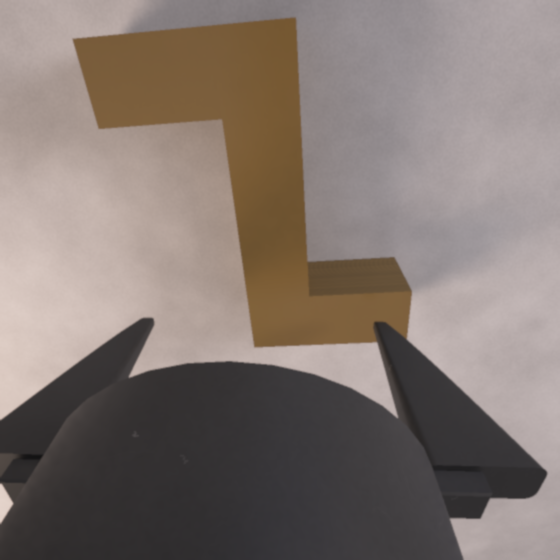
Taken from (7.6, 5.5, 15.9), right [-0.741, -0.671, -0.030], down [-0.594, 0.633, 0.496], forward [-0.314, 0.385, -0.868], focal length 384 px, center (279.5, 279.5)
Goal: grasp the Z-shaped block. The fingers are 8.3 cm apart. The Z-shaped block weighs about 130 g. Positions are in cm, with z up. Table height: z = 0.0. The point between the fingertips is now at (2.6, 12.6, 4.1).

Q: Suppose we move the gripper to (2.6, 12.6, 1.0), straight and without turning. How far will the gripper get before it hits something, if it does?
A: About 1.1 cm
